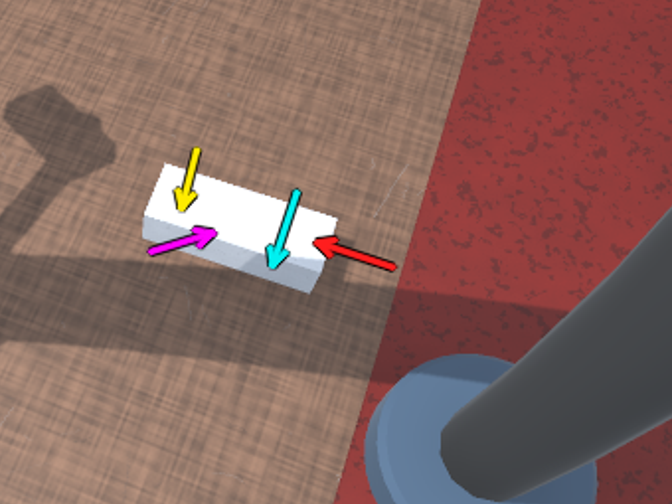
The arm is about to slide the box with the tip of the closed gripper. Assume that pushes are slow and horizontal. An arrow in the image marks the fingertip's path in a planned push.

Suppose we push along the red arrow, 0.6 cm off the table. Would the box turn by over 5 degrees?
No
